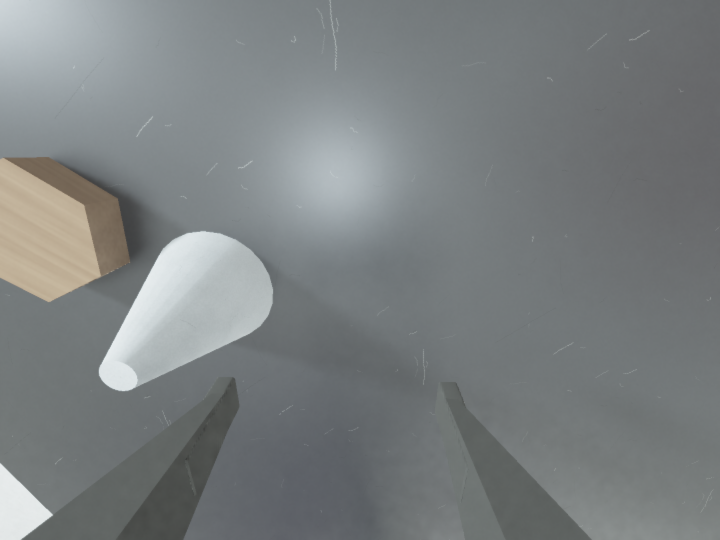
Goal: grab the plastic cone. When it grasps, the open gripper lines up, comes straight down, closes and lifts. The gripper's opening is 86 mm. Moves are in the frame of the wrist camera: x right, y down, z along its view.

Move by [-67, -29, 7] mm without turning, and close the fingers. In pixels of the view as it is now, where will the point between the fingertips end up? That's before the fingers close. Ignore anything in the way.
[191, 324]

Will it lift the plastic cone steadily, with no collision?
Yes.
